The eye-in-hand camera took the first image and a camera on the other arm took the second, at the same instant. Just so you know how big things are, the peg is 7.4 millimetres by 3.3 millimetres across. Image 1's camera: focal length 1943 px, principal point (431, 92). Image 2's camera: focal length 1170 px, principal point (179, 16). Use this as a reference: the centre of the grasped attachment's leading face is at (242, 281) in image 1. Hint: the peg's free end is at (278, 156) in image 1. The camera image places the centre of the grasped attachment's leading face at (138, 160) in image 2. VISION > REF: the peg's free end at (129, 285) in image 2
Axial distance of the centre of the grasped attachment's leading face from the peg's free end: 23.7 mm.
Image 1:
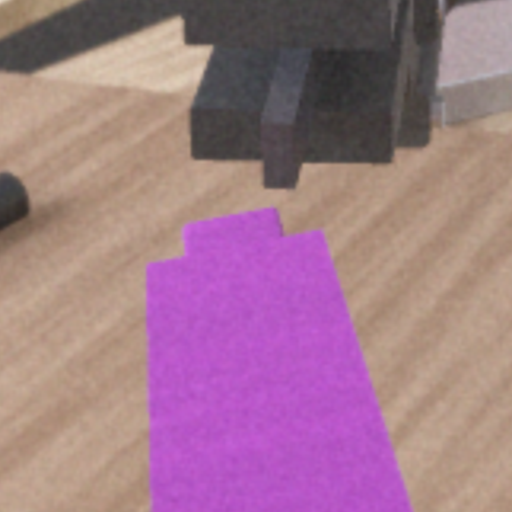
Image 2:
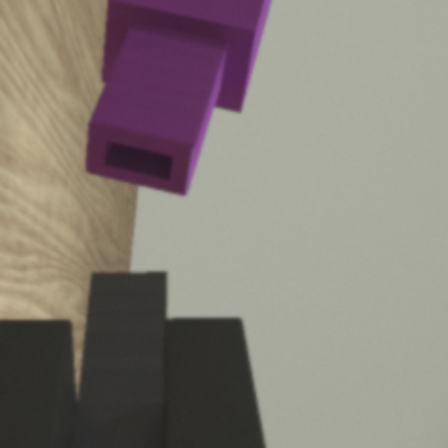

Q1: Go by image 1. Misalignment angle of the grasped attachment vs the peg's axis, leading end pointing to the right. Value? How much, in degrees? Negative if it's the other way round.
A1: -8

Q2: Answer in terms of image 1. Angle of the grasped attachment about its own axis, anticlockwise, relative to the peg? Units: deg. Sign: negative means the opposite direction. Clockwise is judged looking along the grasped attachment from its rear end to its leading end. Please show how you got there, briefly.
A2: Across its leading end, its midline runs from (194, 291) to (289, 272)
Matched to the peg, that would run from (193, 284) to (290, 278)
So it's rolled about 8° anticlockwise
Answer: 8

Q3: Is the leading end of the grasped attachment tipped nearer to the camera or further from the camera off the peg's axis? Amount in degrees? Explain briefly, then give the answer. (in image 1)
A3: Leading end at (242, 281)
30 mm back along its center line: (264, 411)
If it were straight, that would be at (185, 494)
The difference has a component of 88.7 px nearer to the camera
At about 11.04 px/mm, that's 88.7 / 11.04 = 8.0 mm
Its rear end leans asin(8.0 / 30) = 15° that way, so its leading end points further from the camera
Answer: 15° further
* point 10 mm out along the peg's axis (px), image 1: (264, 206)
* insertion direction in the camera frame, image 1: [0.05, -0.44, 0.90]
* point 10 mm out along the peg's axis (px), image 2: (133, 226)
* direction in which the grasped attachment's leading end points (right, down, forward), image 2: [-0.22, 0.57, -0.79]
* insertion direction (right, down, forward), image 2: [0.00, 0.41, -0.91]
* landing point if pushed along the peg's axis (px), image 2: (130, 287)
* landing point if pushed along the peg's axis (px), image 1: (276, 155)

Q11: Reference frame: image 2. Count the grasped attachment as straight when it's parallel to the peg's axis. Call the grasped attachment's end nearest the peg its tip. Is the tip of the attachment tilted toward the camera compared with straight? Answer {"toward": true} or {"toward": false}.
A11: {"toward": false}

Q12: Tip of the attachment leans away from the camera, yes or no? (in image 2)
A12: Yes

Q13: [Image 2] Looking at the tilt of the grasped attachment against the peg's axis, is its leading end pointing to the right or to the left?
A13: left

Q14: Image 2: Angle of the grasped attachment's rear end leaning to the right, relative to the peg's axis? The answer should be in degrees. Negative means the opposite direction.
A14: 12
